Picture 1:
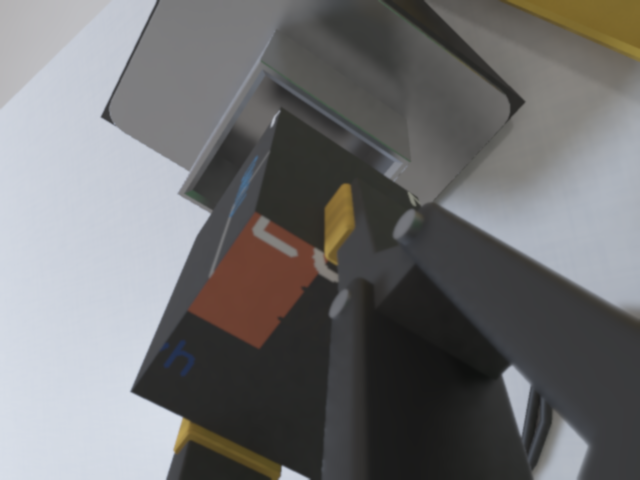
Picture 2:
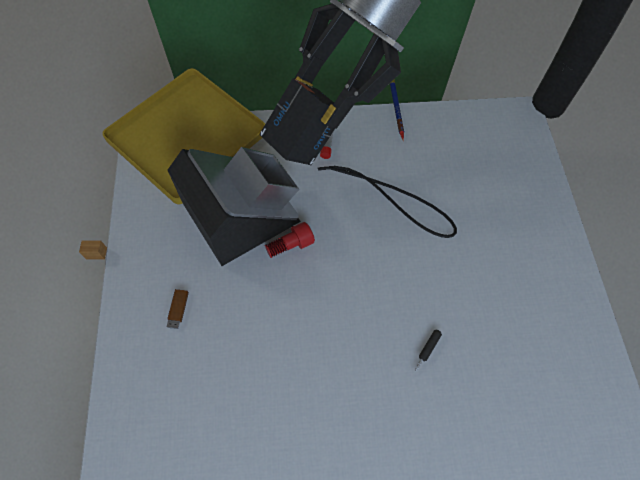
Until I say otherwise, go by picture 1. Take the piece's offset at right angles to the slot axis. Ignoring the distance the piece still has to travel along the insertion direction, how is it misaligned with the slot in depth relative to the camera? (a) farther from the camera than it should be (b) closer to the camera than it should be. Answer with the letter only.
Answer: b

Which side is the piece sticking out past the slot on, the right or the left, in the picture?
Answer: right

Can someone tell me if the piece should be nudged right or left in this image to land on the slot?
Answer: It should be nudged left.

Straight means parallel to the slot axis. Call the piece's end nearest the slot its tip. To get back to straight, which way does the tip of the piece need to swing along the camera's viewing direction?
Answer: Toward the camera

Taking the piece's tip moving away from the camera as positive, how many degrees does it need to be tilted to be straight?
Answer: -8°

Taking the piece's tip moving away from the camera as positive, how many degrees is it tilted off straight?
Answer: 8°

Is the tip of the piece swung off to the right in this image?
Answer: No.
